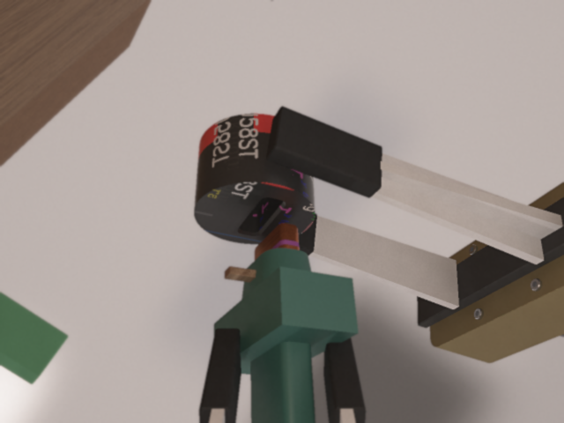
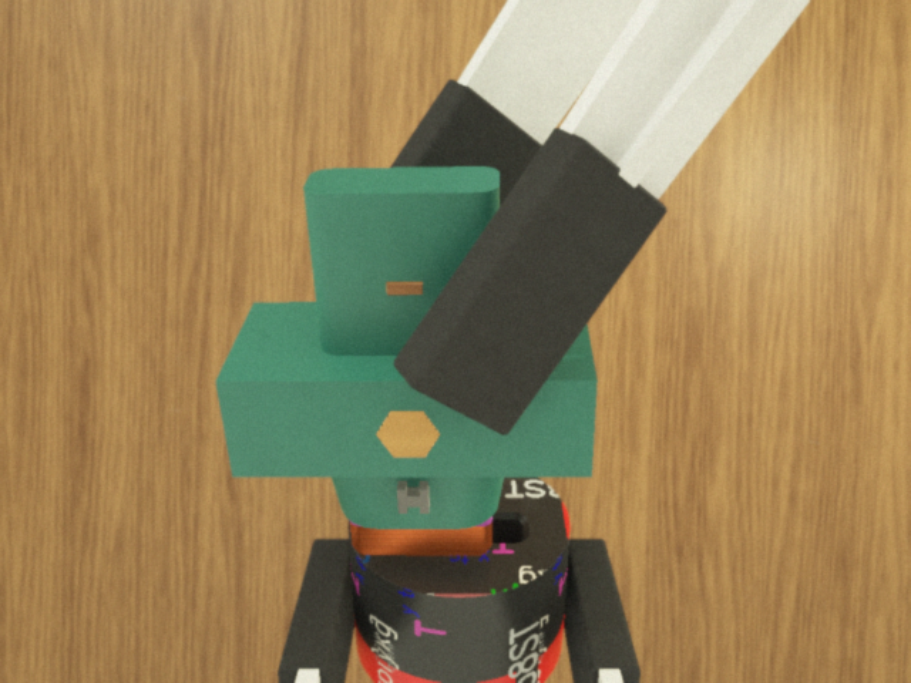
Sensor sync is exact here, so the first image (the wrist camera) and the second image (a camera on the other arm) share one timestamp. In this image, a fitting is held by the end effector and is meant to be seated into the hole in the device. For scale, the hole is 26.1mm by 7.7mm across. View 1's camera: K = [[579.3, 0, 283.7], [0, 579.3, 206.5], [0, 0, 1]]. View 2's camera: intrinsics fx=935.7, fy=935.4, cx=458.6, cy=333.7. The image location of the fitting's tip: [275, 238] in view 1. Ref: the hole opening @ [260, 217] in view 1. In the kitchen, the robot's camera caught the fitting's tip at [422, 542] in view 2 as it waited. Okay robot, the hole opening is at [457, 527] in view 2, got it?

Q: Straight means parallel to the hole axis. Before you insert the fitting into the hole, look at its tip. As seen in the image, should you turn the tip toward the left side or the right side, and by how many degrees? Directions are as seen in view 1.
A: The right side, 2 degrees
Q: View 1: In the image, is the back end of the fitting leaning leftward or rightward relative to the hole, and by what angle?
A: Rightward, 2°
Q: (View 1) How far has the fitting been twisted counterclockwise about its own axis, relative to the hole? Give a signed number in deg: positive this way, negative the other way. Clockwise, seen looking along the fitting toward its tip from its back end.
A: -2
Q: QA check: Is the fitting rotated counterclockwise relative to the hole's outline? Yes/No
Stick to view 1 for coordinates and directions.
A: No
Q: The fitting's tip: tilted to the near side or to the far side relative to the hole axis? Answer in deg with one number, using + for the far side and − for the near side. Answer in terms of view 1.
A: -2
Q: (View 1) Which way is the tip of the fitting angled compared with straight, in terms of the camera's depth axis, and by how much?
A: Toward the camera, 2°
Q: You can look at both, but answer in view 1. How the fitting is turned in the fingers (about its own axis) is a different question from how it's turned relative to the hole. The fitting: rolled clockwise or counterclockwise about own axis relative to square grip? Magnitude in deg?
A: 26° clockwise
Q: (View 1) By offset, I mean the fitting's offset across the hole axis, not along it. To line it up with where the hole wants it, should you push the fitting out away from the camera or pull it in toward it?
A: Pull in
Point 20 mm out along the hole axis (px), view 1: [260, 267]
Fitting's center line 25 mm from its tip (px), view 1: [277, 301]
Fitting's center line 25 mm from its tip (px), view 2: [416, 432]
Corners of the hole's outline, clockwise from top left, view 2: [392, 515], [522, 515], [525, 540], [389, 540]
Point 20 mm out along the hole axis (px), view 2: [457, 441]
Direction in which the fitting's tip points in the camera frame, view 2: [0.02, 0.87, 0.49]
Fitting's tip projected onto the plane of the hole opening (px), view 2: [423, 556]
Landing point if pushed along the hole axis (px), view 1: [275, 230]
